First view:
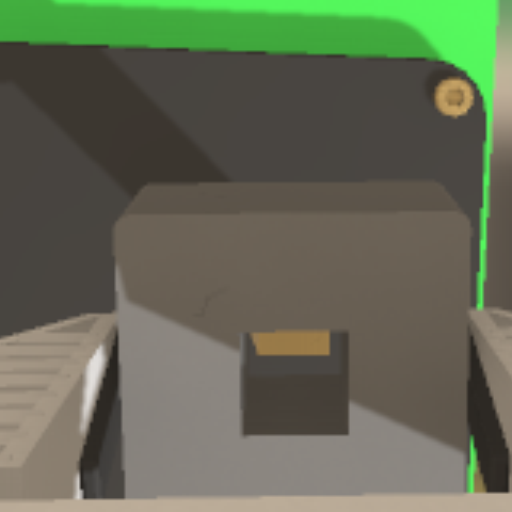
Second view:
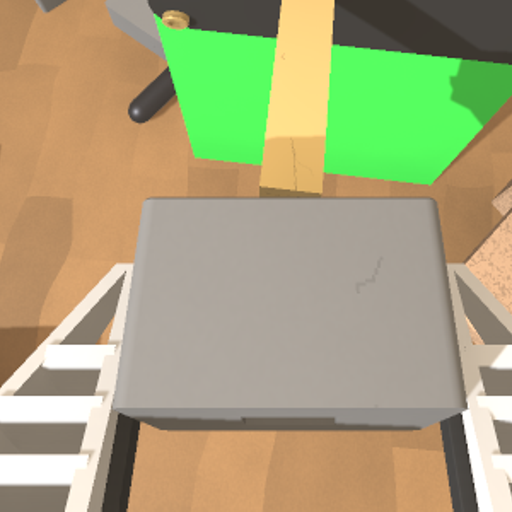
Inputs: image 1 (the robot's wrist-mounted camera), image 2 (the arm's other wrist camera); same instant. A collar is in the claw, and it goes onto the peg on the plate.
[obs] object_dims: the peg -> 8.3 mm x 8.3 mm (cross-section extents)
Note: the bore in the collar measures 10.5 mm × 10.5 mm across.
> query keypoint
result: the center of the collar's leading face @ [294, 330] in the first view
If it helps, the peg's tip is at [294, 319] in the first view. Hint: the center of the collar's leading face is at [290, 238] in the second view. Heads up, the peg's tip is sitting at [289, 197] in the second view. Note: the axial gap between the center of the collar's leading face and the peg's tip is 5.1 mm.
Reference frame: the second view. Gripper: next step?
Tilt the collar's tail end 6 degrees left and 6 degrees to the far side, pivoting on its leading end. Roll it 3 degrees clockwise, as seen from its tail end. Then push it straight on.
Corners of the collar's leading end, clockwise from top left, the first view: [137, 183], [446, 180], [441, 468], [149, 472]
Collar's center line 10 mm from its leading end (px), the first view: [294, 357]
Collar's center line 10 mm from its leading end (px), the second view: [290, 329]
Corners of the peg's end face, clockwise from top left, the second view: [259, 186], [322, 193], [317, 207], [259, 200]
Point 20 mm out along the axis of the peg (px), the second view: [272, 379]
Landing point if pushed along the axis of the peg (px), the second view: [293, 197]
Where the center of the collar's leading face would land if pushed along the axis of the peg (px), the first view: [289, 322]
